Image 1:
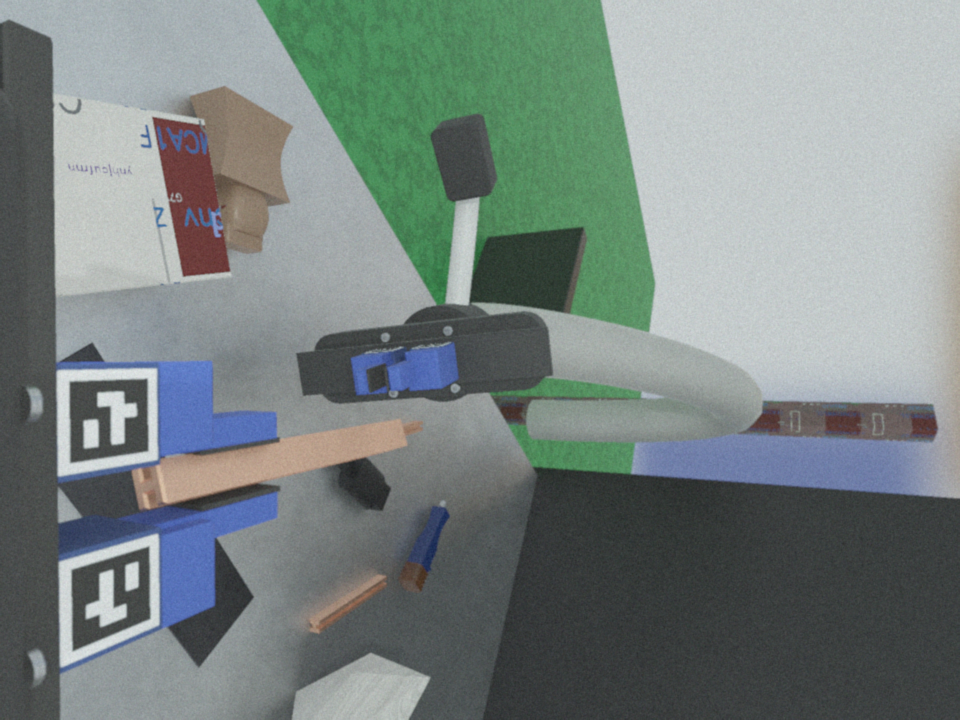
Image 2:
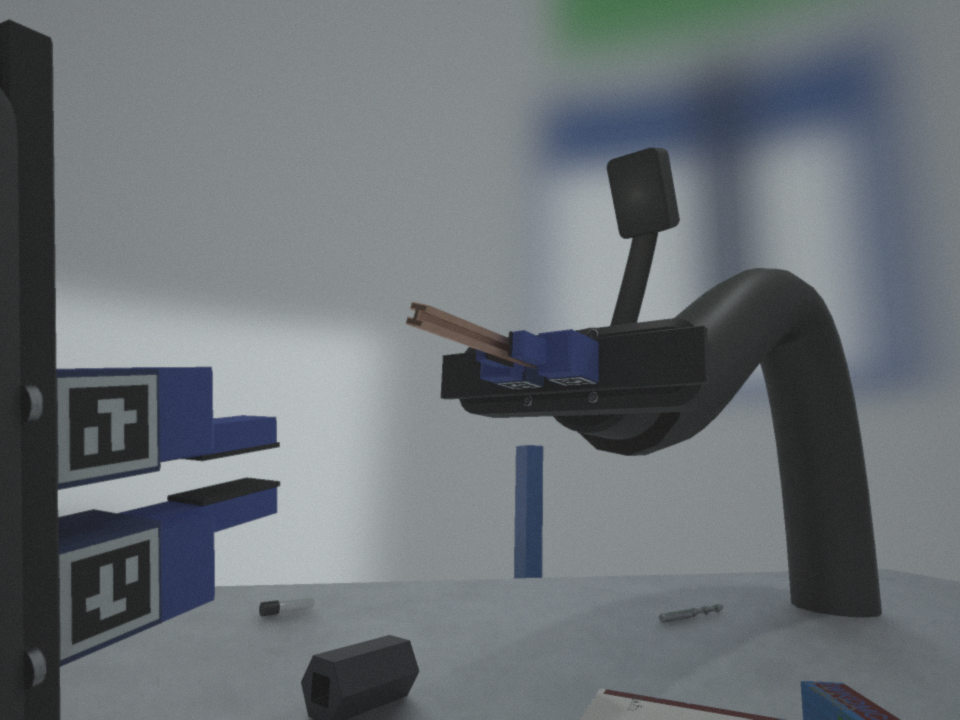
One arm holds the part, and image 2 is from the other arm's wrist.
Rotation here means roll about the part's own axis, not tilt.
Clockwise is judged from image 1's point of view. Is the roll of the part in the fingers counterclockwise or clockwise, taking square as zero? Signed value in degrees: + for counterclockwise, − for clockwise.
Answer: 17.3

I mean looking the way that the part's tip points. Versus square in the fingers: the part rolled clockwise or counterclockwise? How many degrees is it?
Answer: counterclockwise, 17.3°

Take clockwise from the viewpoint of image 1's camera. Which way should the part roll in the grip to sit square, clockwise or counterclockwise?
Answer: clockwise

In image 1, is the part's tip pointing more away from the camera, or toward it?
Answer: away
